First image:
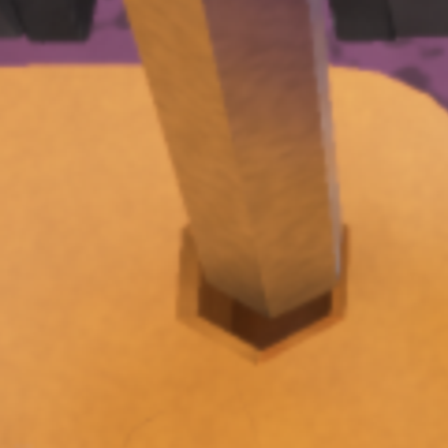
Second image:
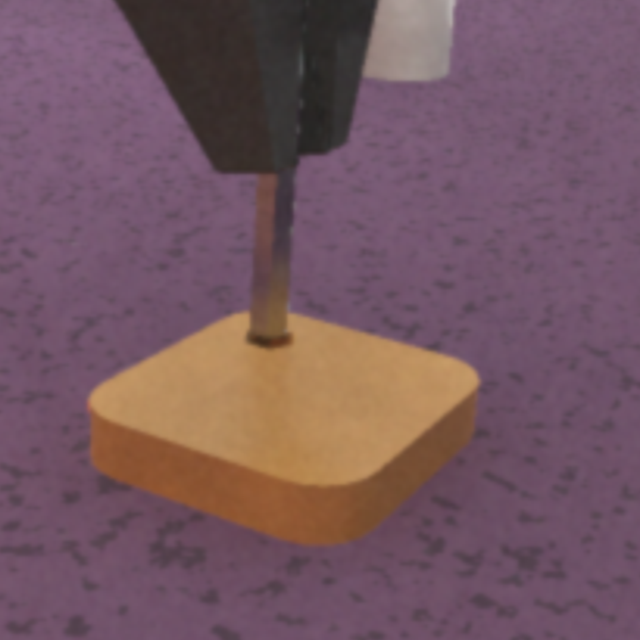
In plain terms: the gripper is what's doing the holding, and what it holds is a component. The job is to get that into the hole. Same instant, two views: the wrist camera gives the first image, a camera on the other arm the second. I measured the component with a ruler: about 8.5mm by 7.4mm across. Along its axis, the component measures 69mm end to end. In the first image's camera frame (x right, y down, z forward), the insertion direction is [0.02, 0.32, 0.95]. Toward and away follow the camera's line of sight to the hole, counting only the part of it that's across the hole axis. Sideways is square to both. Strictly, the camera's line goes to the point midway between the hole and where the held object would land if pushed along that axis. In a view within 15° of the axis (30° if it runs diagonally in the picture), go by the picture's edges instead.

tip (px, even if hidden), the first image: (275,253)
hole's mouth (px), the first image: (263,272)
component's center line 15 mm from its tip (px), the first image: (253,135)
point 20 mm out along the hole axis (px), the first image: (185,123)
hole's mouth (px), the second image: (269,338)
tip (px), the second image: (268,333)
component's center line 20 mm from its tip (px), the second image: (273,237)
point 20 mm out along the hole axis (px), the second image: (272,245)
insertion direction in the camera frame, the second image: [-0.07, 0.92, 0.39]
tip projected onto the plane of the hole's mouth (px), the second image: (267,335)
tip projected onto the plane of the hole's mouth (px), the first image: (277,256)
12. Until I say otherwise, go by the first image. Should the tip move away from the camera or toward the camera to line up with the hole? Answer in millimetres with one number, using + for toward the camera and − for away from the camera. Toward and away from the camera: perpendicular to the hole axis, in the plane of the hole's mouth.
0.5
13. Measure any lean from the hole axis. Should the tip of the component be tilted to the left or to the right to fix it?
The tip should be tilted to the right.
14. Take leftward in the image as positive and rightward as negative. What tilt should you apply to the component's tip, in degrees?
-6°
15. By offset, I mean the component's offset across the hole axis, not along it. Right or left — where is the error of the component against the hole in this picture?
Right
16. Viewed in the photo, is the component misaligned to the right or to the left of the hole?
Right
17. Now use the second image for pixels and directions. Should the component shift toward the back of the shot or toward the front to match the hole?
Toward the front
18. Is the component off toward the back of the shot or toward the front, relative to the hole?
Toward the back
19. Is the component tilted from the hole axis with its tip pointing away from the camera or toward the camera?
toward
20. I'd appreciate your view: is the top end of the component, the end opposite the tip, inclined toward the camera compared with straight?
No
